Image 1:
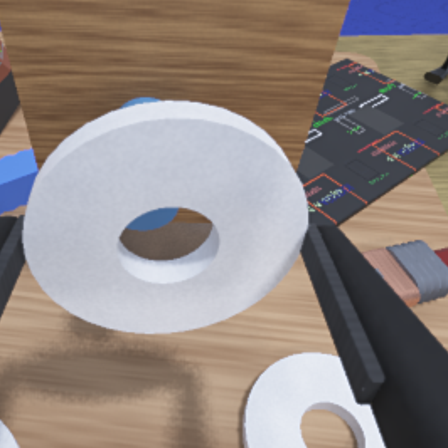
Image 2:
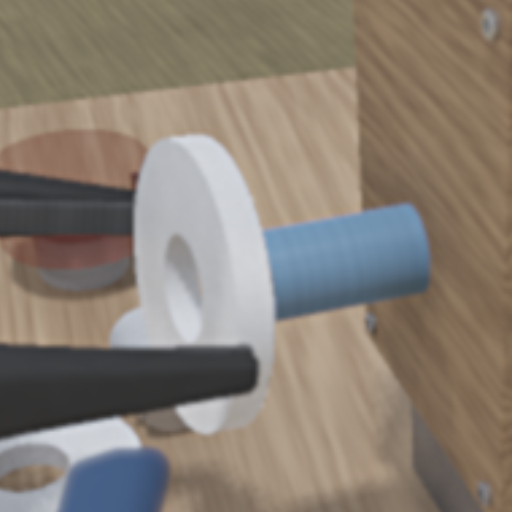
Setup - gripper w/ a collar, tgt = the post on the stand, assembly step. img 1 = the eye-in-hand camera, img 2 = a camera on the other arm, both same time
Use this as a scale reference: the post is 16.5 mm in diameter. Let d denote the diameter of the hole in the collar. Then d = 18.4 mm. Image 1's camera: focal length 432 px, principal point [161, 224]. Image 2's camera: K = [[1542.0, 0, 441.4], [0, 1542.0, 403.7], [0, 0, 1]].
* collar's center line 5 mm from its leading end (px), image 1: [167, 243]
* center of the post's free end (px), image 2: [263, 277]
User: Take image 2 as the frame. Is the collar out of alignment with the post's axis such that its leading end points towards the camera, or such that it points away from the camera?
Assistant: away
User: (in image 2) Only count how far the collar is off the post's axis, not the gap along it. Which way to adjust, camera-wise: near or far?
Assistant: Far.
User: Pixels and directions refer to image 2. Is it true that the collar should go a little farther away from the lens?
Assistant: Yes
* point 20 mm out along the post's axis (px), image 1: [132, 282]
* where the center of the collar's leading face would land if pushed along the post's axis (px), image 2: [270, 273]
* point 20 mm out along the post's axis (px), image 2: [151, 298]
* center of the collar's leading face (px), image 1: [165, 226]
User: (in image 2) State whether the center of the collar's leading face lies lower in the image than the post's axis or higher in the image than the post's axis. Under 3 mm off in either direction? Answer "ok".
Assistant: ok
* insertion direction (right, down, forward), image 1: [0.03, -0.74, 0.68]
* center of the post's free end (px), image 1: [139, 204]
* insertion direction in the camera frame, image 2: [0.93, -0.21, 0.30]
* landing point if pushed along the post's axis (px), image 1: [166, 192]
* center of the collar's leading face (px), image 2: [216, 283]
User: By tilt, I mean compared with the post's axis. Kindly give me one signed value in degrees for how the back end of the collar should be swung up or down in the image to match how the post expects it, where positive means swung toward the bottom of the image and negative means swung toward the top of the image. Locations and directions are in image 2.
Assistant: +3°
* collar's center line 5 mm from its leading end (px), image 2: [189, 287]
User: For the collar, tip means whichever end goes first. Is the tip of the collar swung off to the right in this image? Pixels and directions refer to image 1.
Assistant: No.
